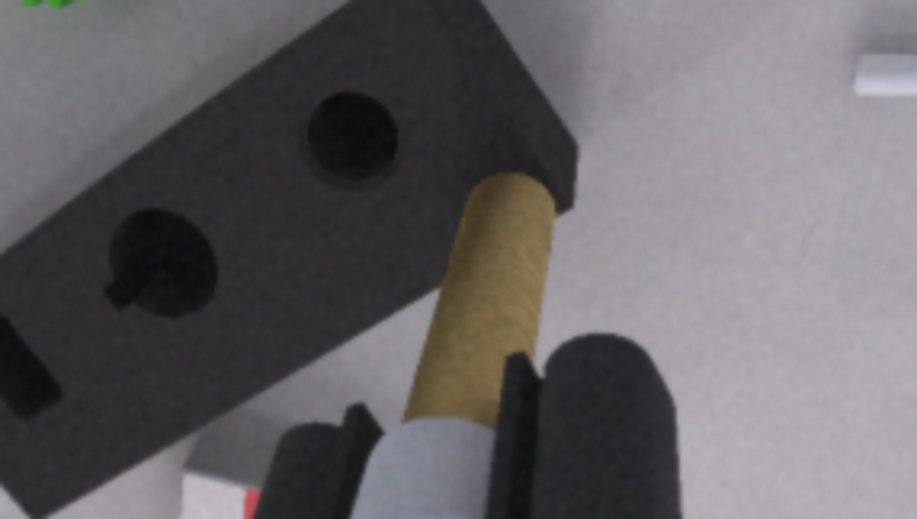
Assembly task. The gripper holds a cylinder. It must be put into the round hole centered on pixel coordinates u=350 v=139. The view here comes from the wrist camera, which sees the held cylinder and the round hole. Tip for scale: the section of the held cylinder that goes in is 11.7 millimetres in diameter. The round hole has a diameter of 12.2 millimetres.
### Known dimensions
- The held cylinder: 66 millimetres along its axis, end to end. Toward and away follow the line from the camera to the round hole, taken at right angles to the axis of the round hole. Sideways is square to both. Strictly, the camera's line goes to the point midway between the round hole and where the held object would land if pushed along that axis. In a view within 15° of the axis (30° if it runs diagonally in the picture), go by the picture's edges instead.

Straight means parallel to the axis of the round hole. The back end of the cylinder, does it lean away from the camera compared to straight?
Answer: Yes
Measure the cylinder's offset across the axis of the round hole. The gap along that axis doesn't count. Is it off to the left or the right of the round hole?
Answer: right
